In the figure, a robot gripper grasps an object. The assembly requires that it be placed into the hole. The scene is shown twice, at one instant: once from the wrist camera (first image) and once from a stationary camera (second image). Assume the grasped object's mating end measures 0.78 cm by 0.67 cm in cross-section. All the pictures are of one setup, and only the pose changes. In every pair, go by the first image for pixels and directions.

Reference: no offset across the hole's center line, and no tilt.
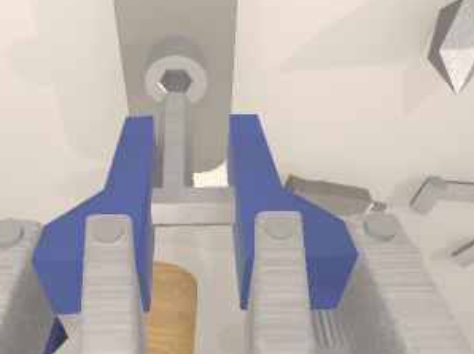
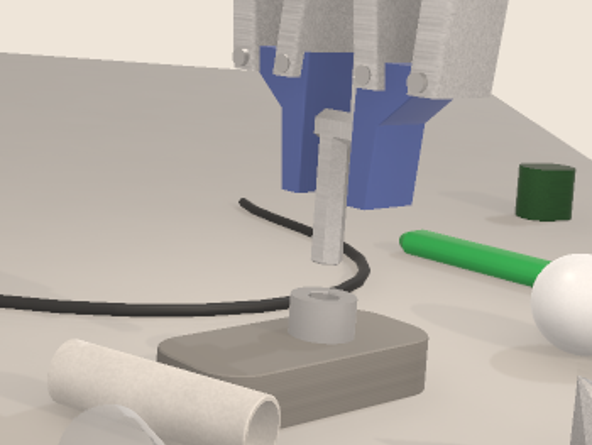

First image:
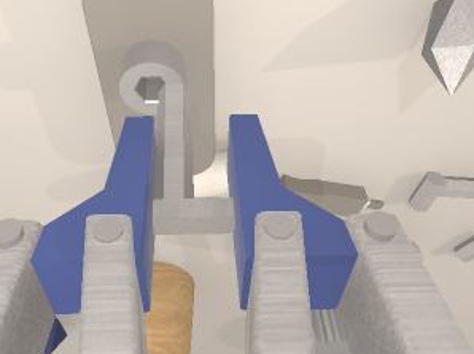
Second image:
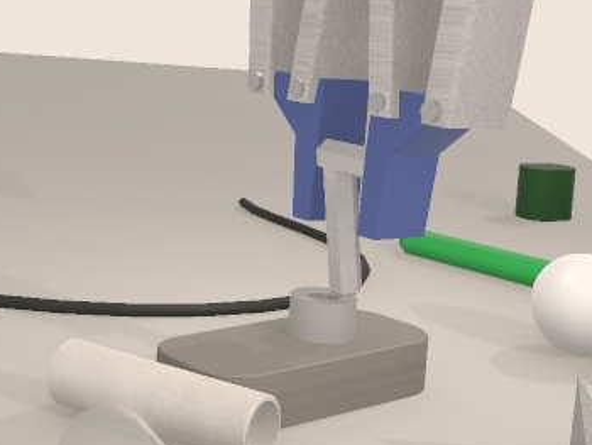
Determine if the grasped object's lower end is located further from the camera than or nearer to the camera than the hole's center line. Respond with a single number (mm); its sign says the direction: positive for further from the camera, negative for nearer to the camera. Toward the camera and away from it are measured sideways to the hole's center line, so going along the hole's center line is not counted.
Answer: -2.0
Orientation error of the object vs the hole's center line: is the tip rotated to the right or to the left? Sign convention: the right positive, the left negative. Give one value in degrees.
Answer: -1

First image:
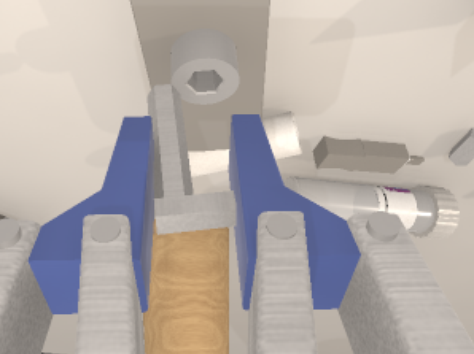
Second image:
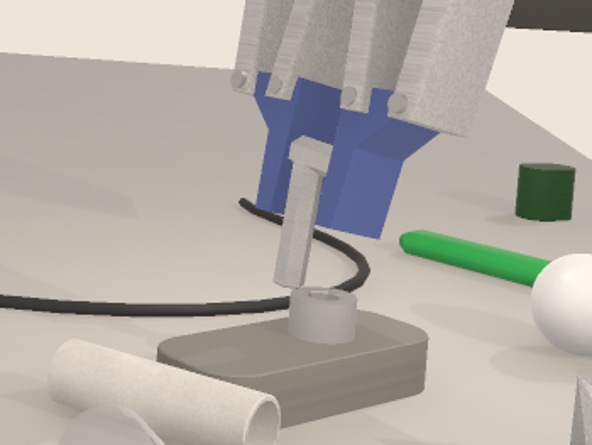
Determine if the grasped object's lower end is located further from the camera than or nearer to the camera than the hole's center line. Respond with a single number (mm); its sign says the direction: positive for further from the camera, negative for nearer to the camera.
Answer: 2.8
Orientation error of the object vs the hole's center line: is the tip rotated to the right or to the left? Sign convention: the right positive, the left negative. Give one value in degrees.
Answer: -5

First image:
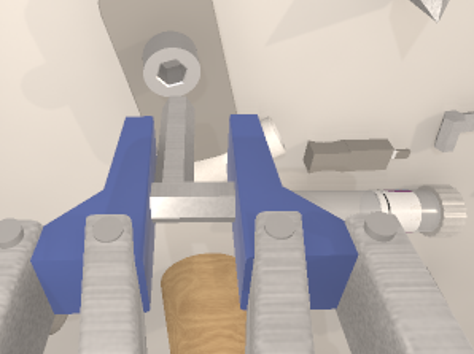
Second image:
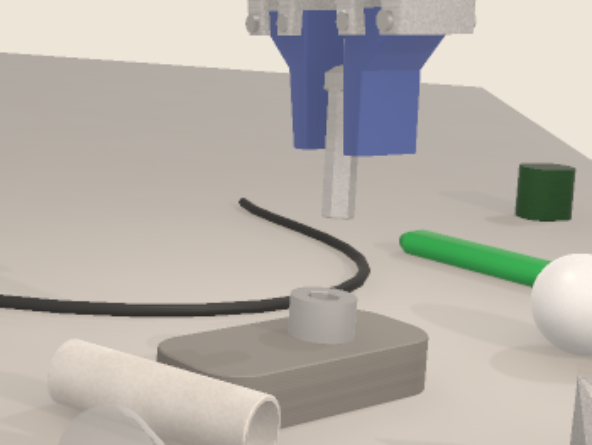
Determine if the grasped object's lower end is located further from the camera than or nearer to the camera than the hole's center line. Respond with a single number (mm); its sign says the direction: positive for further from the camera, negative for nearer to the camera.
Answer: -2.0
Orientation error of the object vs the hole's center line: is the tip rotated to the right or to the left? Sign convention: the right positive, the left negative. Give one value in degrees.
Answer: 6
